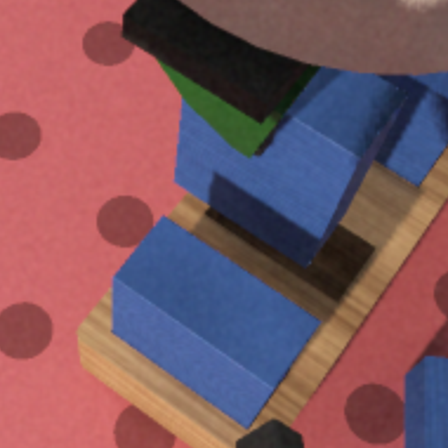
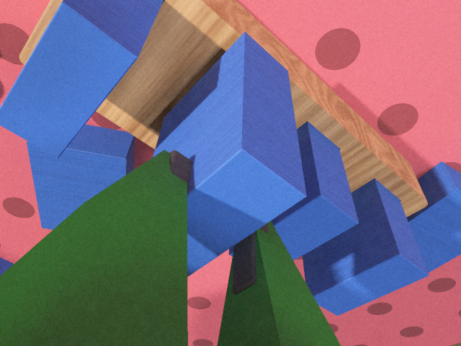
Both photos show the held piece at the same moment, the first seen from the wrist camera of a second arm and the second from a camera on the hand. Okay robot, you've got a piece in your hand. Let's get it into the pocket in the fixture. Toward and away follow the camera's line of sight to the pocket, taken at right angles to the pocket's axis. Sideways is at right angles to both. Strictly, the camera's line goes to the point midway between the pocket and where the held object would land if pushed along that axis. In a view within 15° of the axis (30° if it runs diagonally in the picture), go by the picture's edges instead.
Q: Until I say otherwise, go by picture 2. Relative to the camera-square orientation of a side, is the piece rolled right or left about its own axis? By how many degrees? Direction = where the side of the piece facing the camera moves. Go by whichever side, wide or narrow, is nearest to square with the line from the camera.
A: right, 35.9°
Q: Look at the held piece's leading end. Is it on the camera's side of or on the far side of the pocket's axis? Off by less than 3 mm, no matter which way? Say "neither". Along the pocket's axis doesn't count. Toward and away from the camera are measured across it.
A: camera's side
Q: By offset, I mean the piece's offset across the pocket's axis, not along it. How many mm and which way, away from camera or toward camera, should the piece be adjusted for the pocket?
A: 9 mm away from the camera.
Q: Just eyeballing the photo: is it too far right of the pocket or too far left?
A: It's too far right.
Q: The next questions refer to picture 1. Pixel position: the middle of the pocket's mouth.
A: (289, 230)
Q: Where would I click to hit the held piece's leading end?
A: (258, 199)
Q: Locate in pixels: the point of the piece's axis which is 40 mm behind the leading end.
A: (282, 118)
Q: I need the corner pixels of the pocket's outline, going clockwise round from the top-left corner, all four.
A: (244, 162), (376, 247), (337, 302), (203, 213)
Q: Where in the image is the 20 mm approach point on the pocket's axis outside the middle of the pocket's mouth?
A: (304, 196)
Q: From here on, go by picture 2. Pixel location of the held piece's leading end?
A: (223, 94)
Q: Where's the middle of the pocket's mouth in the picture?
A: (203, 106)
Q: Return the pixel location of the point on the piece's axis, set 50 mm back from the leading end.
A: (212, 200)
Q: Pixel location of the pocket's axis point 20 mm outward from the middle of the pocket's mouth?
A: (198, 140)
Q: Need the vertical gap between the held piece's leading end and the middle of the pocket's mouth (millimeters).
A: 5 mm
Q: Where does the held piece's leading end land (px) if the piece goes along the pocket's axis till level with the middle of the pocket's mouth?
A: (223, 86)
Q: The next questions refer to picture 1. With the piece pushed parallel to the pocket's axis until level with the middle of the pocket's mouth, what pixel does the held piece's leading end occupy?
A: (255, 207)
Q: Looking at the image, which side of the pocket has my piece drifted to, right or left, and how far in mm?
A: Left, 11 mm
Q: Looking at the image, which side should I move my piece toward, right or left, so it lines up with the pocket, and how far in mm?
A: Right, 11 mm
